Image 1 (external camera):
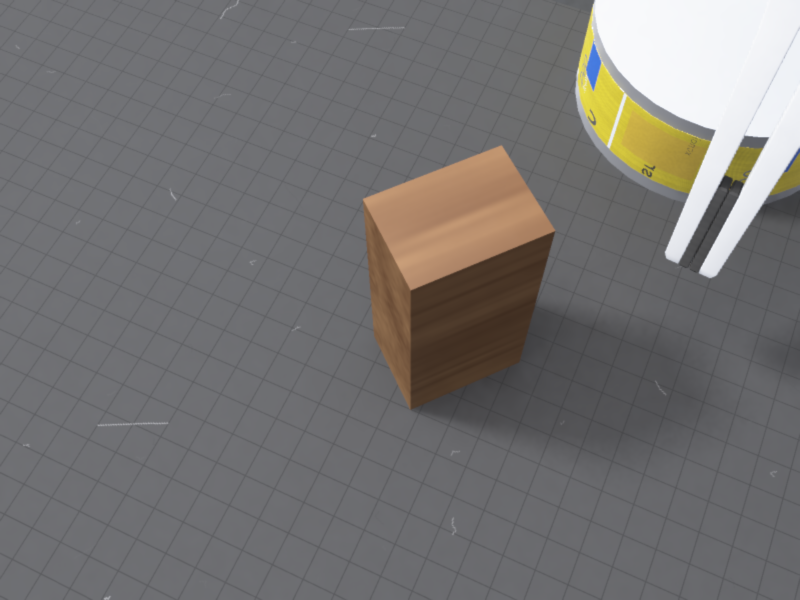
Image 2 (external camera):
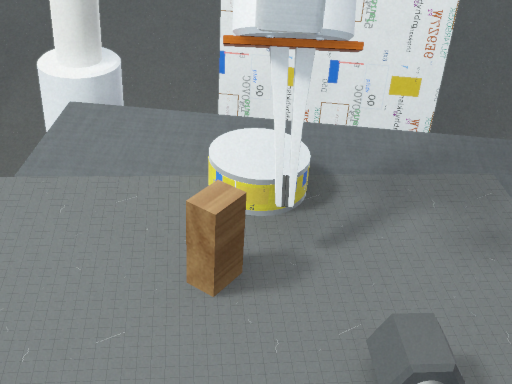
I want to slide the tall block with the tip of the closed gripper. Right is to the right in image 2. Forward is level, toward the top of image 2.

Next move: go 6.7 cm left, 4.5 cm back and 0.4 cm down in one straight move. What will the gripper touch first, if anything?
The tall block
